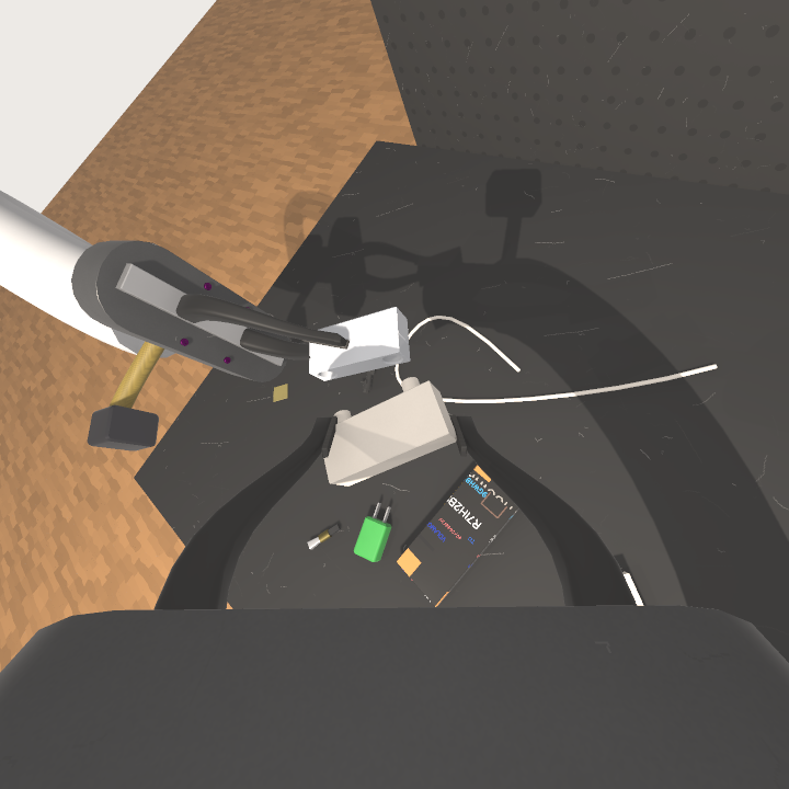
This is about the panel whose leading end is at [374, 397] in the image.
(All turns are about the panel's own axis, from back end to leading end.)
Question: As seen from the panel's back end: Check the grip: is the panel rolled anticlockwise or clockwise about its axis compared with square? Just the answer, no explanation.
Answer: Anticlockwise

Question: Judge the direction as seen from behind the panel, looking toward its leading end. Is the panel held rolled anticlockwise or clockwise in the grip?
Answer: Anticlockwise

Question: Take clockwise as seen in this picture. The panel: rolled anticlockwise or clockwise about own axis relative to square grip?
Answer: Anticlockwise

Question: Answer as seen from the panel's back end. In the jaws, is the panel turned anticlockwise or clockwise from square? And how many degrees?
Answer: 24° anticlockwise
